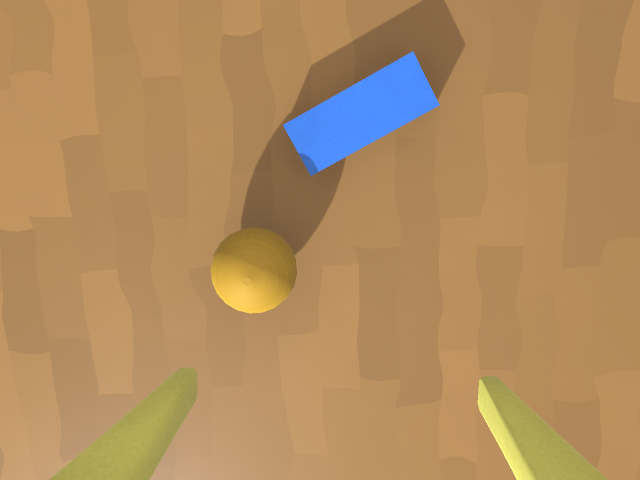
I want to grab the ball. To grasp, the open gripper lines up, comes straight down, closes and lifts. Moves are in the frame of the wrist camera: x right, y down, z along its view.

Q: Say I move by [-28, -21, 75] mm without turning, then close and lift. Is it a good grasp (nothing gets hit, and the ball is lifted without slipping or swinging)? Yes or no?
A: Yes

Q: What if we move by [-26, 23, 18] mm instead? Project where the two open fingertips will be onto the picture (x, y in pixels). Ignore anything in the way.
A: [112, 451] and [355, 460]

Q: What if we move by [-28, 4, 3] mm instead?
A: [82, 397] and [354, 406]

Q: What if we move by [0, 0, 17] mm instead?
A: [212, 365] and [459, 372]

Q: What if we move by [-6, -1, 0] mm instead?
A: [170, 378] and [451, 386]

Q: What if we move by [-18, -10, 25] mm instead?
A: [151, 324] and [384, 330]

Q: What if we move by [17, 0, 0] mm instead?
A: [270, 382] and [553, 391]
